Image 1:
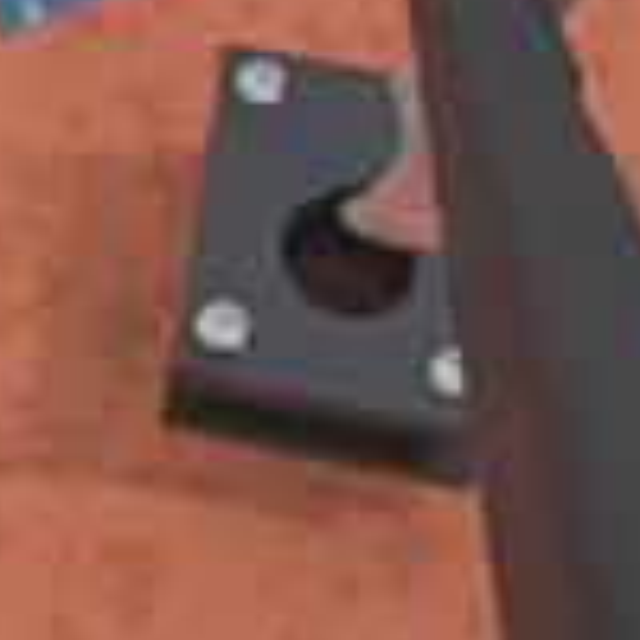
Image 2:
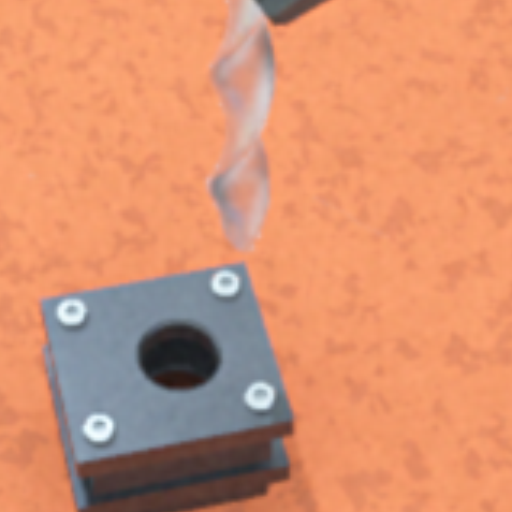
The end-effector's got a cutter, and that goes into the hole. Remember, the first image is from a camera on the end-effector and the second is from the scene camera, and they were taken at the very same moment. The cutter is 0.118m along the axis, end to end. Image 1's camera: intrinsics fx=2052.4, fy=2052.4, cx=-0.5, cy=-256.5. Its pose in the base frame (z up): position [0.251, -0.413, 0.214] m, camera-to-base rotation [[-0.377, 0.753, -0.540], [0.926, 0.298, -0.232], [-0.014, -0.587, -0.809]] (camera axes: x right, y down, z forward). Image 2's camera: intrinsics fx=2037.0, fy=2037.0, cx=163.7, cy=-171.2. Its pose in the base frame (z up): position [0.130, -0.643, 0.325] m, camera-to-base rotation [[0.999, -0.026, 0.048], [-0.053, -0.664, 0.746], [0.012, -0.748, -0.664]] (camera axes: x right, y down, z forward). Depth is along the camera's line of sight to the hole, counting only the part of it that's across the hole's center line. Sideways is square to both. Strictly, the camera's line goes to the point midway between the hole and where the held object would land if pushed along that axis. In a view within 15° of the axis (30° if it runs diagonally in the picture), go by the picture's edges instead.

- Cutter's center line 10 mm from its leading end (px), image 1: (417, 179)
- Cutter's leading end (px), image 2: (237, 228)
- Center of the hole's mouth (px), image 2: (179, 354)

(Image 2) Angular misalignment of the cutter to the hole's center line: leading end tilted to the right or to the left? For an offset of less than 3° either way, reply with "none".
none
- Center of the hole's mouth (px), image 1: (351, 249)
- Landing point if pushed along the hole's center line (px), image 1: (356, 341)
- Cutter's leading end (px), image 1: (399, 220)
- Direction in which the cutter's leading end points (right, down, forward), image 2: [0.00, 0.77, 0.64]

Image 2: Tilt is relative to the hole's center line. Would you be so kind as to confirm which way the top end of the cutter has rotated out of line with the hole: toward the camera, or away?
Away

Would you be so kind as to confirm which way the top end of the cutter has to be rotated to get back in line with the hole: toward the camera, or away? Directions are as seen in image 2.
Toward
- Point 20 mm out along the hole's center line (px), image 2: (181, 293)
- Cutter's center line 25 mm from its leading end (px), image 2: (240, 138)
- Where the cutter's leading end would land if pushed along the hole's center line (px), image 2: (231, 336)

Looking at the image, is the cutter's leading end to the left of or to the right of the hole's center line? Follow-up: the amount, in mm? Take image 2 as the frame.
10.0 mm right

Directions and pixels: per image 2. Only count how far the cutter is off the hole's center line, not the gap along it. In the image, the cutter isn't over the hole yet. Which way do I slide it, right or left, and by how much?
Left, 10.0 mm

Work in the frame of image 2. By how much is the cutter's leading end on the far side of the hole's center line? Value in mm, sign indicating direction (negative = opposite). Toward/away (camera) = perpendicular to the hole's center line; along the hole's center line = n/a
4.7

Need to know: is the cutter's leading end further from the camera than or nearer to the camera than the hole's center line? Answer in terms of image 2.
Further

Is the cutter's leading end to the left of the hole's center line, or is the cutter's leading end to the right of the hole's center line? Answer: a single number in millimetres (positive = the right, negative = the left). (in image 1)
3.8
